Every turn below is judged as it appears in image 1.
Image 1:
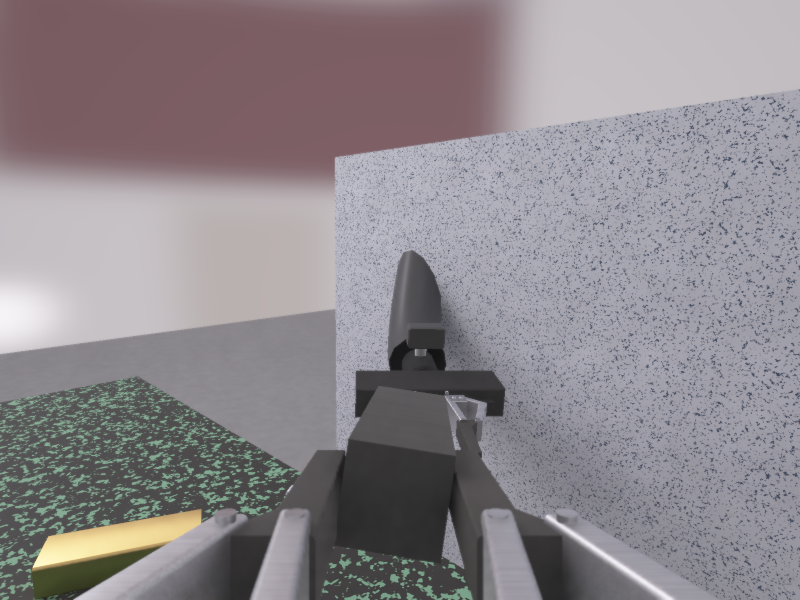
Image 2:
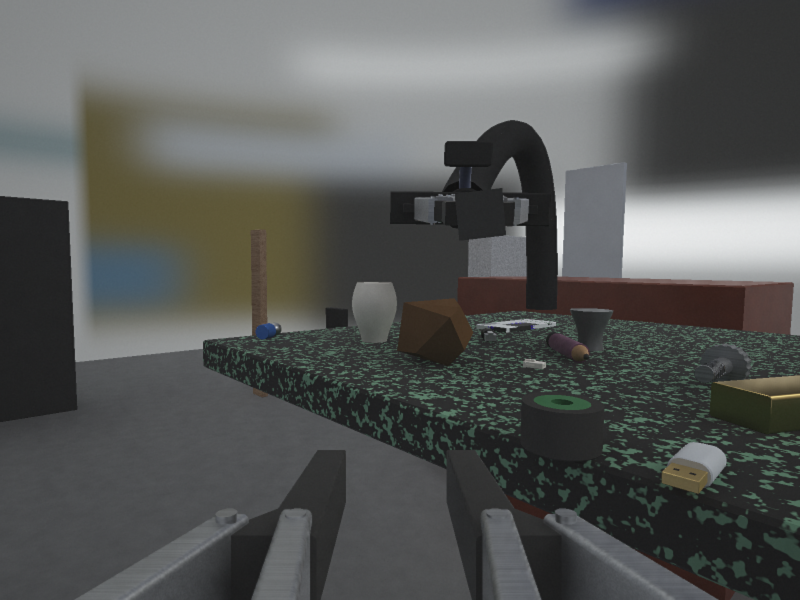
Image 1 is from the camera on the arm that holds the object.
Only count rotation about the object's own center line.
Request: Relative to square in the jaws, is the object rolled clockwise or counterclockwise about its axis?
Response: Clockwise
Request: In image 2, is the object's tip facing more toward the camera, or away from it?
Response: Toward
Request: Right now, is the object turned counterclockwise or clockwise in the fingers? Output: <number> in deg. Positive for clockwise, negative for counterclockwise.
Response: 8.0
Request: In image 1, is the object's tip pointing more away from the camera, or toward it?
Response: Away
